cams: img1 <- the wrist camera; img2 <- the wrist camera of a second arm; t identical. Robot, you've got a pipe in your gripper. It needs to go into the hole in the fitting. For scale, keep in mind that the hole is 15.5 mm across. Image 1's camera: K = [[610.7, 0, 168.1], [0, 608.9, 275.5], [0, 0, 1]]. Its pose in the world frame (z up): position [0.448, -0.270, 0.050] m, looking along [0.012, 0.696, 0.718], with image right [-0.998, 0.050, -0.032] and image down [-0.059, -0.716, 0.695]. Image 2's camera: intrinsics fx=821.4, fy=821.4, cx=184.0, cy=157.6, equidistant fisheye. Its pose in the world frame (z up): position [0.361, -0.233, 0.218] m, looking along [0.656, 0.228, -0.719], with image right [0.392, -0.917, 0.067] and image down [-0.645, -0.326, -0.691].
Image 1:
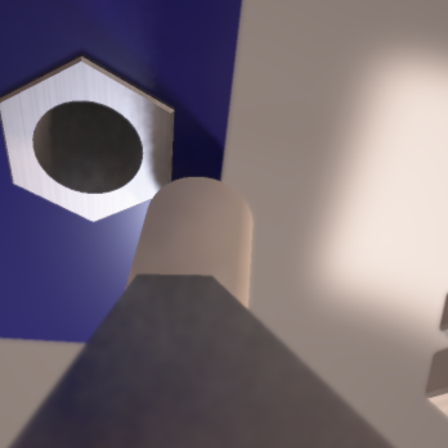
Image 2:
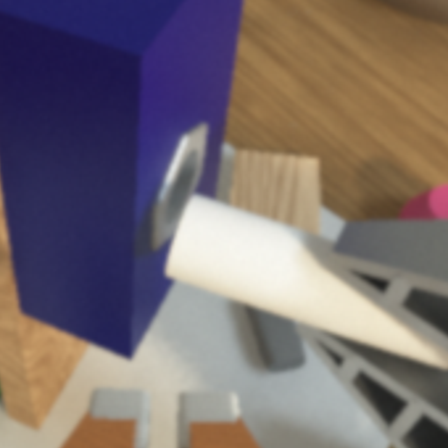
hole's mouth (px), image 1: (87, 150)
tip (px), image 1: (199, 222)
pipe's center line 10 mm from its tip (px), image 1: (191, 268)
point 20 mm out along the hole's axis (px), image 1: (63, 247)
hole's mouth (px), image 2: (182, 187)
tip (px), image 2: (180, 234)
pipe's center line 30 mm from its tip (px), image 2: (344, 290)
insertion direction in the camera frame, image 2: [-0.92, -0.33, 0.23]
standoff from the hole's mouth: 6.2 mm
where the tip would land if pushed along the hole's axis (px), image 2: (148, 222)
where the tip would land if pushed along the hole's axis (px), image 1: (199, 195)
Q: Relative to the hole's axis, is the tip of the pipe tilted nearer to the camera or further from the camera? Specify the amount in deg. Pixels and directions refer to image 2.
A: nearer, 6 deg
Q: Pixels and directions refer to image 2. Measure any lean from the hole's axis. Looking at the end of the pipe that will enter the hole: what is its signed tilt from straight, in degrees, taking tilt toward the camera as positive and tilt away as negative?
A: 6°
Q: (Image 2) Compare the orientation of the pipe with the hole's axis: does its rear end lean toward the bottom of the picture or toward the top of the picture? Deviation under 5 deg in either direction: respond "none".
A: none
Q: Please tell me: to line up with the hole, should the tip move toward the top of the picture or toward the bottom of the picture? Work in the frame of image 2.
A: up
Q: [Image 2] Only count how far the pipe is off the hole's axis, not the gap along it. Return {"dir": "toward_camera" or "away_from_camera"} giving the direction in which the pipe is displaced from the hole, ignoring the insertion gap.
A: {"dir": "toward_camera"}
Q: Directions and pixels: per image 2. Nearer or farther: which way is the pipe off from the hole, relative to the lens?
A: Nearer
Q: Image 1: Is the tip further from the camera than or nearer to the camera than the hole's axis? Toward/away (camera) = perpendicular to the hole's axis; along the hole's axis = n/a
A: further
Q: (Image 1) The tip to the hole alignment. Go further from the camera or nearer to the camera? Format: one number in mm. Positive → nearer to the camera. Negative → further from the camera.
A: 5.2
